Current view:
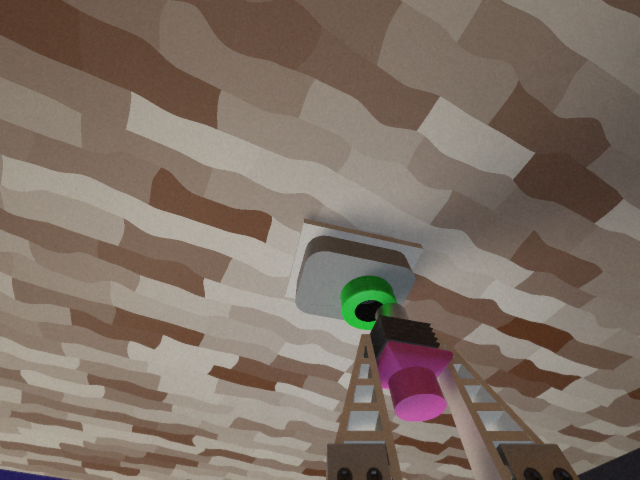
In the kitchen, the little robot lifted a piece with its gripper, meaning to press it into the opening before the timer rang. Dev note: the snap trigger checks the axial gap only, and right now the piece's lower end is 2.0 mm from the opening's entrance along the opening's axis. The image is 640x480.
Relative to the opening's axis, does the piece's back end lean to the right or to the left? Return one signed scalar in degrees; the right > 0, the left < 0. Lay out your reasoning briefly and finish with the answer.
Tip at [390, 313]
30 mm back along its center line: [407, 368]
If it were straight, that would be at [406, 368]
The difference has a component of 1.0 px to the right
At about 2.51 px/mm, that's 1.0 / 2.51 = 0.4 mm
Its back end leans asin(0.4 / 30) = 1° that way, so its tip points to the left
=> 1
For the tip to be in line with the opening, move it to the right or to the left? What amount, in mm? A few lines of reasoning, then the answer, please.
Tip at [390, 313], opening at [369, 311]
Gap along the axis ≈ 2.0 mm
Pushed straight in, it lands at [389, 310]
Its miss has a component of 18.9 px to the right
Scale that way ≈ 2.01 px/mm
Offset = 18.9 / 2.01 = 9.4 mm
=> Left, 9.4 mm
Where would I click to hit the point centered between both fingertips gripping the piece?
[399, 340]
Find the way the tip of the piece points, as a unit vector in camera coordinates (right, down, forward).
[-0.01, -0.52, 0.85]
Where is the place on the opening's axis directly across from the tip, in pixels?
[370, 314]
